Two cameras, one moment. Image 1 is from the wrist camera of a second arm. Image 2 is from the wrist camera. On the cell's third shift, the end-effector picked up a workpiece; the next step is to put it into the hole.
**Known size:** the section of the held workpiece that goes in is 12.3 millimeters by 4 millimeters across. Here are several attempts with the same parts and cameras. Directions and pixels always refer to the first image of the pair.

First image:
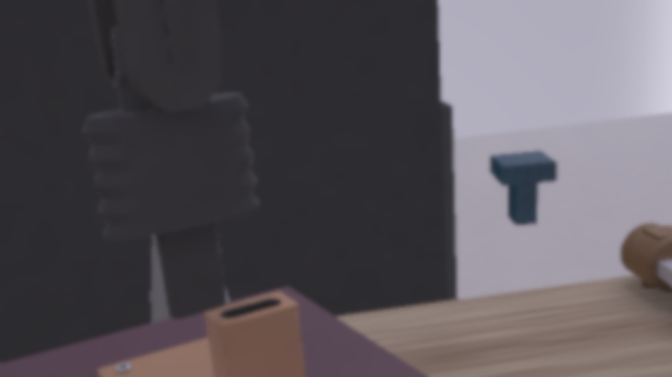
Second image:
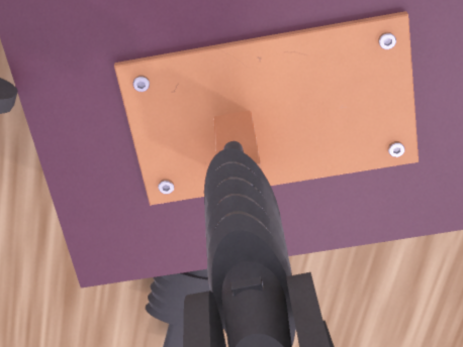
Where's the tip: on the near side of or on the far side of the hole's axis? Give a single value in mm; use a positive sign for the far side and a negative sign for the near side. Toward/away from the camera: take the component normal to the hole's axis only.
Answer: -3.8
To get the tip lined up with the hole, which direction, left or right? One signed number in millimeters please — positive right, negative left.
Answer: +10.7
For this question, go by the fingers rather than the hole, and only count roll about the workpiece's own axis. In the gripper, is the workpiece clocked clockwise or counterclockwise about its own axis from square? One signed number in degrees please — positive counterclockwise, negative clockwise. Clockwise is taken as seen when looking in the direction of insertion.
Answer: 0.0
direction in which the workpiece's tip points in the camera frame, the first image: [0.09, 0.93, 0.36]
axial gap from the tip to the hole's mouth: 2.7 mm

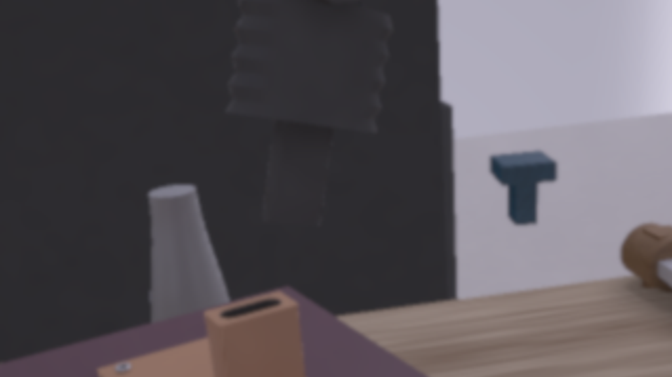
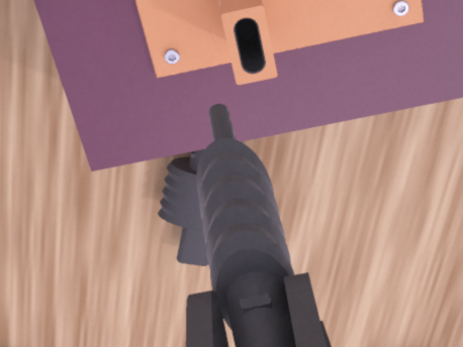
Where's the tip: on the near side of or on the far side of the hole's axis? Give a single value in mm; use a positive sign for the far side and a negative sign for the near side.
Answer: -5.3
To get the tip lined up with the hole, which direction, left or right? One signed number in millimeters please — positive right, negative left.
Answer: -10.1
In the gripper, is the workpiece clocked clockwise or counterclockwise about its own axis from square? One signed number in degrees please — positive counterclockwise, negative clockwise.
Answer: -0.3
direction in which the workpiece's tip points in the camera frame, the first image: [-0.13, 0.97, 0.21]
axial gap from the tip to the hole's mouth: 19.0 mm

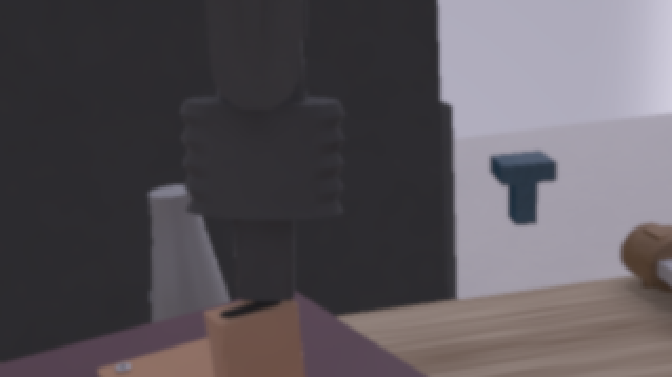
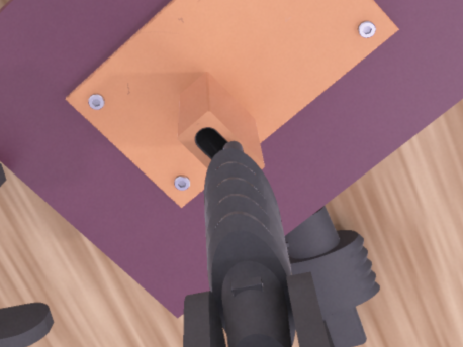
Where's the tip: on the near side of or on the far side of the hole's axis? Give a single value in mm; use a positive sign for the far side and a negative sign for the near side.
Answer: +2.3
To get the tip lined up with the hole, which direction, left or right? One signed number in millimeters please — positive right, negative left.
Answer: -3.4
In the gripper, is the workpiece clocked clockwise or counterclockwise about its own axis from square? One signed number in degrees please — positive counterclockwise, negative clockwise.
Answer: 0.0
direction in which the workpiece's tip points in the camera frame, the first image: [0.00, 0.93, 0.38]
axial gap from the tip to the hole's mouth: 1.0 mm

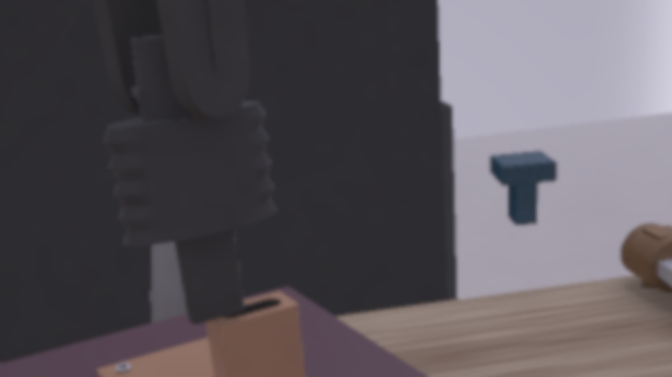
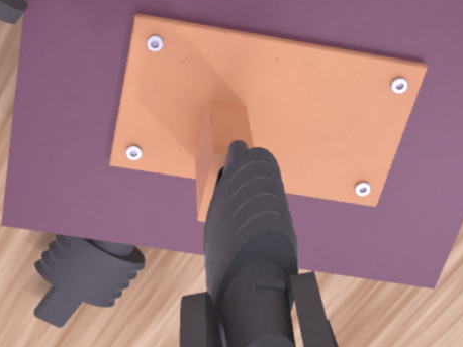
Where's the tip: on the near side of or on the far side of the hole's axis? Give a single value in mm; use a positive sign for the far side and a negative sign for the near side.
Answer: -2.5
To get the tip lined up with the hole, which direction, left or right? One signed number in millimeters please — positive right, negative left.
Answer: +7.1
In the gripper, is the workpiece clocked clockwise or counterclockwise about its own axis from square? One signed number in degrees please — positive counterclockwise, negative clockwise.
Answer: -23.1
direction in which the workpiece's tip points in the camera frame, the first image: [0.10, 0.93, 0.36]
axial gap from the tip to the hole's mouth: 0.5 mm

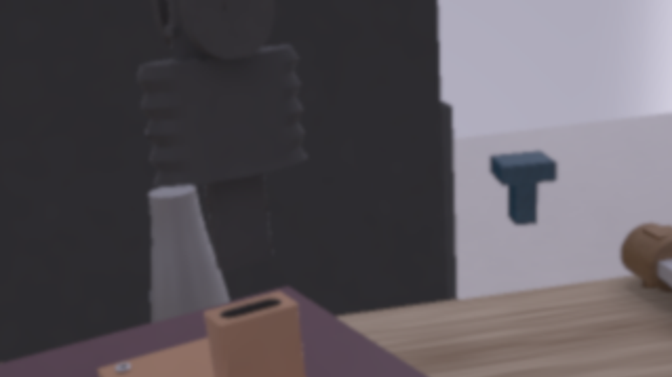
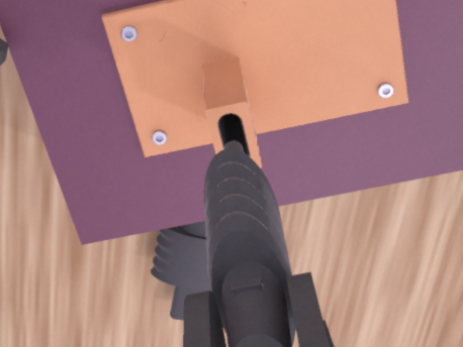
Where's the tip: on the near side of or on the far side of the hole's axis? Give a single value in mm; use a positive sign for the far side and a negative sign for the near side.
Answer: 0.0
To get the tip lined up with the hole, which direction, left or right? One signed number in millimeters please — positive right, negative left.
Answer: 0.0
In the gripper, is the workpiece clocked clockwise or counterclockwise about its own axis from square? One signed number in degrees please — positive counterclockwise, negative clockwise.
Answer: 0.0
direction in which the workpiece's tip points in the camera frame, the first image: [0.09, 0.93, 0.36]
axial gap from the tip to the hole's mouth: 10.1 mm

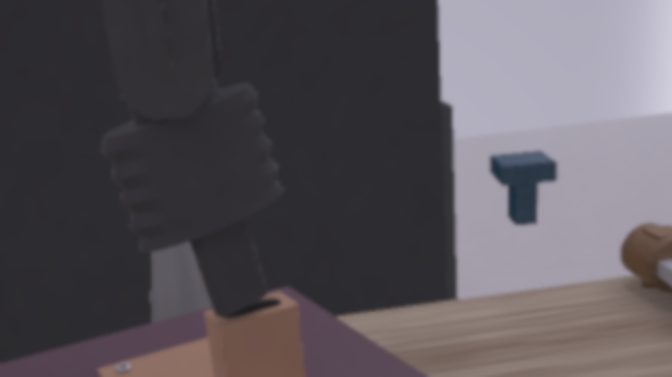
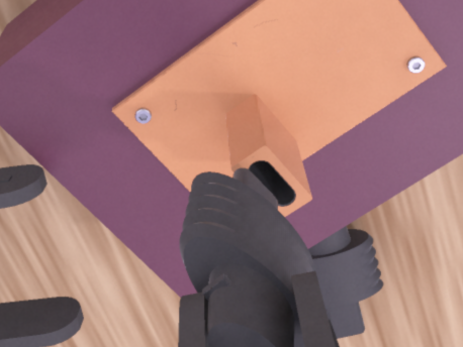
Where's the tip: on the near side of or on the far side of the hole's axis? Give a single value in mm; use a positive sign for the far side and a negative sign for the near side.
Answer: -3.5
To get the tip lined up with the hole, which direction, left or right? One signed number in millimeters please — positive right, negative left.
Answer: +1.7
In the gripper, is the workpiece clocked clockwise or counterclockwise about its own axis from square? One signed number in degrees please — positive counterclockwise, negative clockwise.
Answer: +29.9
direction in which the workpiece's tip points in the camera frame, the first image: [0.25, 0.87, 0.42]
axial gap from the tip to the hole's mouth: 2.6 mm
